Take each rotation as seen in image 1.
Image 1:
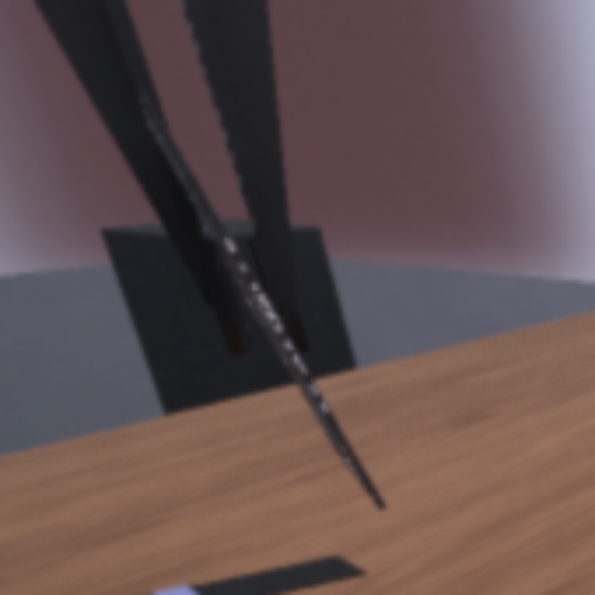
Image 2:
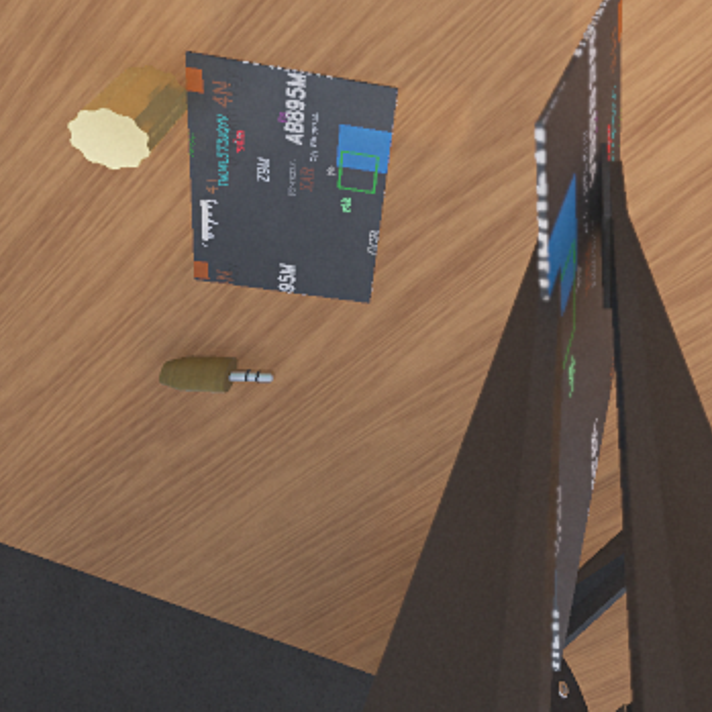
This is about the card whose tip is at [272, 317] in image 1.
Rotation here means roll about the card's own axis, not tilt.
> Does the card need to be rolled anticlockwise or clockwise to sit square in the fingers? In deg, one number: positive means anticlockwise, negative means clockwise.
-12

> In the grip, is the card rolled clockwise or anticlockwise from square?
anticlockwise

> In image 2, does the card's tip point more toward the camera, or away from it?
away
